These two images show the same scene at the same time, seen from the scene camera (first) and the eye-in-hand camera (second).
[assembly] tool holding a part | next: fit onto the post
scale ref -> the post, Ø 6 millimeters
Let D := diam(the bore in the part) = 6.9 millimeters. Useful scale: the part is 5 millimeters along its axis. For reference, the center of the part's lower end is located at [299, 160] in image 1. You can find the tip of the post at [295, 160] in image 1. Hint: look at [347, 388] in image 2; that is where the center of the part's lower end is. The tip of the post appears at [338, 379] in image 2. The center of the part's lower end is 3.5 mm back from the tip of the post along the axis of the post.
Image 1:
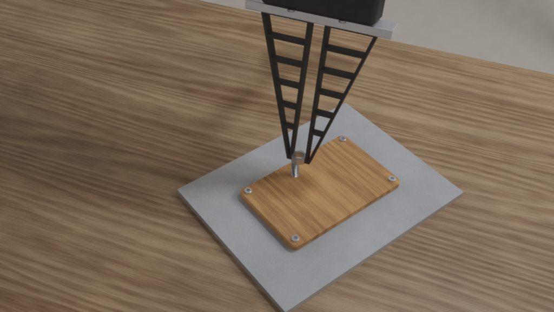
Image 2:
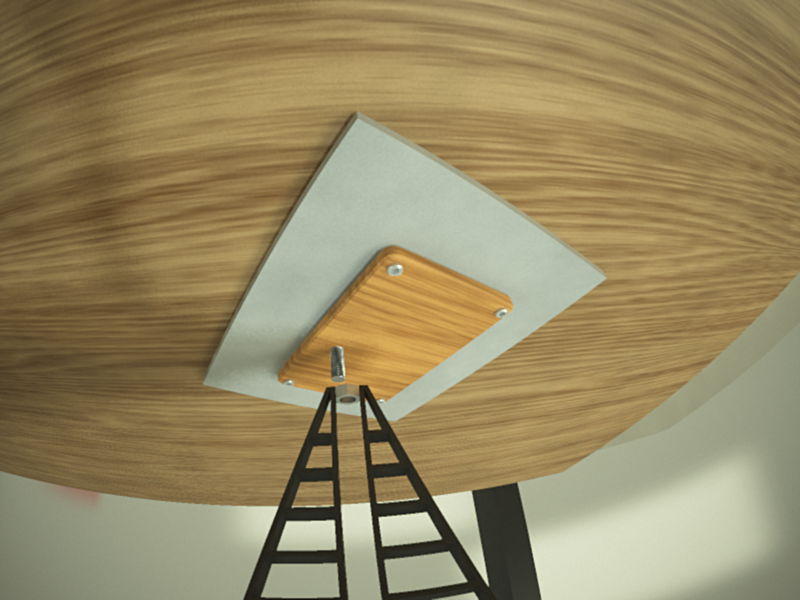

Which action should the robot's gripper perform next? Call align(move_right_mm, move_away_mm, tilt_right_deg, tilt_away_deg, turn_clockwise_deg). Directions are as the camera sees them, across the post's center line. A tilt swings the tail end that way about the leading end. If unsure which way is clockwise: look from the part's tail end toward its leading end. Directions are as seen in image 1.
align(-2.7, 2.9, 0, 0, 0)
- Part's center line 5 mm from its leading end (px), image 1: [299, 155]
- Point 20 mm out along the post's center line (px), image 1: [296, 140]
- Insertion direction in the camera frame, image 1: [-0.01, 0.72, 0.70]
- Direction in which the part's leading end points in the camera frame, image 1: [-0.01, 0.72, 0.69]
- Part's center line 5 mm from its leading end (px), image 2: [347, 399]
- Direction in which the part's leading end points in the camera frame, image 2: [-0.12, -0.78, 0.62]
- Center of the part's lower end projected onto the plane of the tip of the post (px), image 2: [346, 381]
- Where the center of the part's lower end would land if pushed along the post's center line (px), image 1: [298, 163]
